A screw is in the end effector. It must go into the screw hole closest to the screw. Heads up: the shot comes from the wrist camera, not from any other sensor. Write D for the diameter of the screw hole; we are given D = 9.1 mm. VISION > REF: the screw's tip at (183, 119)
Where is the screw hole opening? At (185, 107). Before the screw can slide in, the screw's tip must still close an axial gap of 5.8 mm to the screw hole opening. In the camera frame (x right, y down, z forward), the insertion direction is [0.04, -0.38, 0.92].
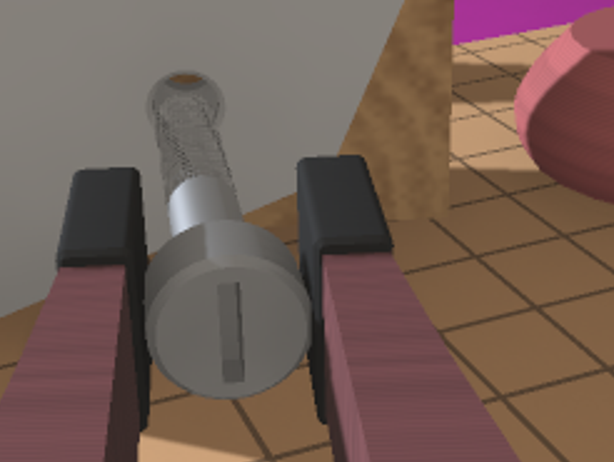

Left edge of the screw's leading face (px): (154, 120)
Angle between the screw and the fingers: 5 degrees
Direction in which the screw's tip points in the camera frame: [-0.04, -0.36, 0.93]
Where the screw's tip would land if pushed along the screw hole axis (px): (183, 102)
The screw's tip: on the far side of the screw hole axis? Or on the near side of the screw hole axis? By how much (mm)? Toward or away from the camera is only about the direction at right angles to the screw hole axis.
0.8 mm to the near side
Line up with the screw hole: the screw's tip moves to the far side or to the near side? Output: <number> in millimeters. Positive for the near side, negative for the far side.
-0.8
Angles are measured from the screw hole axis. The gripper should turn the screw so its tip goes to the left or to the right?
So the tip goes to the right.
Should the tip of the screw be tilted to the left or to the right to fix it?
The tip should be tilted to the right.
